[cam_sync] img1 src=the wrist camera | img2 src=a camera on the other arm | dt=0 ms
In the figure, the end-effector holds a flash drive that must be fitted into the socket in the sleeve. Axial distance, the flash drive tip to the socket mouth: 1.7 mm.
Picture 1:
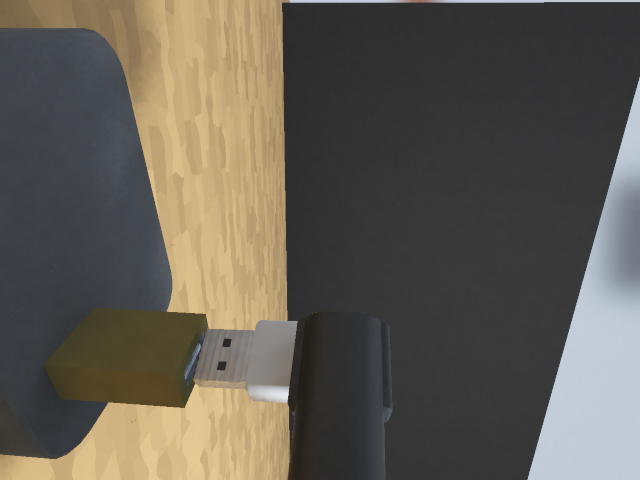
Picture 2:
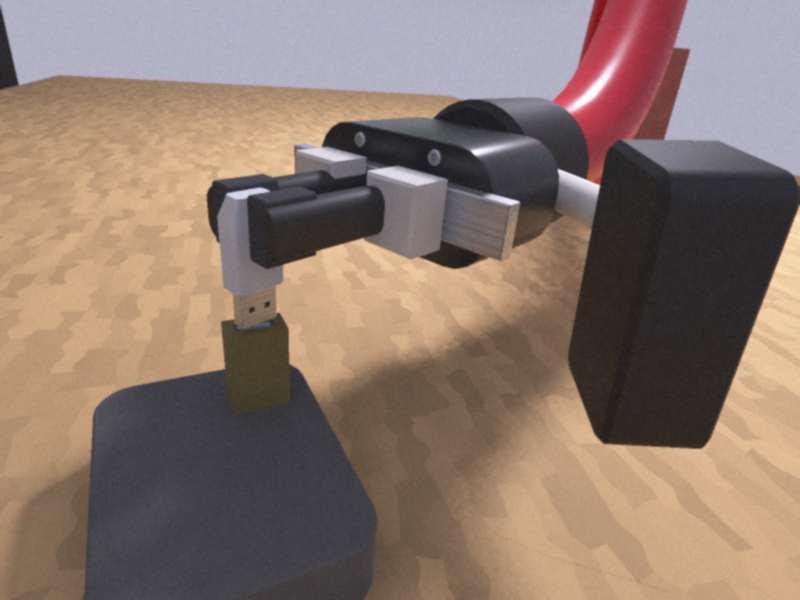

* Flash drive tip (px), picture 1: (202, 357)
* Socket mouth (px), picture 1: (195, 358)
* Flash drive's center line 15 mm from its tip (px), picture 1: (267, 359)
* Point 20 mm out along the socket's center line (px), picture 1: (282, 363)
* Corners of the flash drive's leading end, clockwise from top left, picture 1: (206, 328), (211, 336), (198, 387), (191, 380)
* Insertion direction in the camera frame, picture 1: [-1.00, -0.04, 0.07]
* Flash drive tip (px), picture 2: (256, 320)
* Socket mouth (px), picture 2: (254, 324)
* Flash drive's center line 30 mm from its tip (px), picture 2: (251, 226)
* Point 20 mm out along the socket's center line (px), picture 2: (251, 263)
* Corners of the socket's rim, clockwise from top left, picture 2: (232, 324), (272, 317), (276, 325), (235, 331)
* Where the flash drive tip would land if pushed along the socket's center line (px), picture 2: (256, 325)
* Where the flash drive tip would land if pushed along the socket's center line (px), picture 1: (194, 356)
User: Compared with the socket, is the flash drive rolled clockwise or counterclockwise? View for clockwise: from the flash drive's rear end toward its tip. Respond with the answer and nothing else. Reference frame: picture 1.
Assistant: Counterclockwise
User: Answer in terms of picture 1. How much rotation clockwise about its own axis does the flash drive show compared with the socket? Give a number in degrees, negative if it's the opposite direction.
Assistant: -21
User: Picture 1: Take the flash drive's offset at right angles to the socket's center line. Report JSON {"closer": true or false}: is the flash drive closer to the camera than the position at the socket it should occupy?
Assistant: {"closer": true}
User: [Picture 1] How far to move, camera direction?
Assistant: 0.9 mm away from the camera.
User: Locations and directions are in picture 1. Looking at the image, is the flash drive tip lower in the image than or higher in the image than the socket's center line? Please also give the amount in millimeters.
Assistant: Higher, 0.3 mm
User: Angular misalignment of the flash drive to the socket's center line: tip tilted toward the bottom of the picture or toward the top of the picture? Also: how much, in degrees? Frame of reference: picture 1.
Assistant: Down, 1°
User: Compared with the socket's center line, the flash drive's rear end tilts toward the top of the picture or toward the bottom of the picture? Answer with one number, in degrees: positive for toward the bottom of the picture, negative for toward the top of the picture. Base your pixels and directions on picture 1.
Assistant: -1
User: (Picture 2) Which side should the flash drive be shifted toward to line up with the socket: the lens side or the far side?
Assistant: the far side
